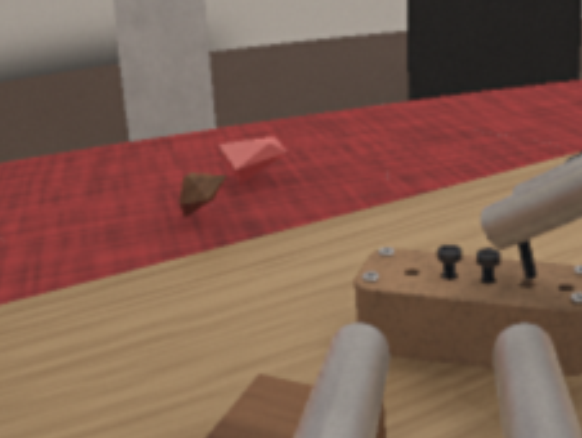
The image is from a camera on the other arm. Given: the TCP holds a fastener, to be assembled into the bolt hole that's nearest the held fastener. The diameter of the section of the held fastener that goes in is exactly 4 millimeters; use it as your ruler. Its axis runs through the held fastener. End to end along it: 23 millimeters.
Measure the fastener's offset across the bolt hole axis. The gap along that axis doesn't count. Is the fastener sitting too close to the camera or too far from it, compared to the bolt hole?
Too close
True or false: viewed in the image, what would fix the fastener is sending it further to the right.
False
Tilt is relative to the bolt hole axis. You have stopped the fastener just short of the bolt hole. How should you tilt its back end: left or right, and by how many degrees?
Right, 15°
